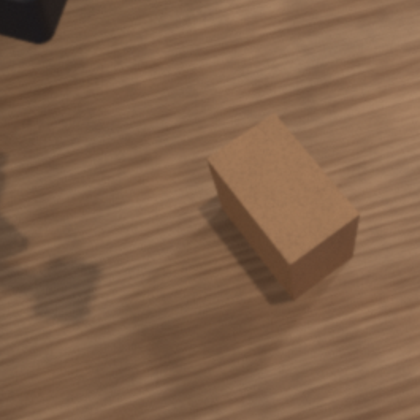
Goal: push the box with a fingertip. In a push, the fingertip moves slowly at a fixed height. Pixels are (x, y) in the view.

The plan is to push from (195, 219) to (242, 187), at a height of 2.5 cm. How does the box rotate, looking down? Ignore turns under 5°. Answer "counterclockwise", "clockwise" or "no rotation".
clockwise

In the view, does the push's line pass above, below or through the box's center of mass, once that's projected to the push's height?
Above it
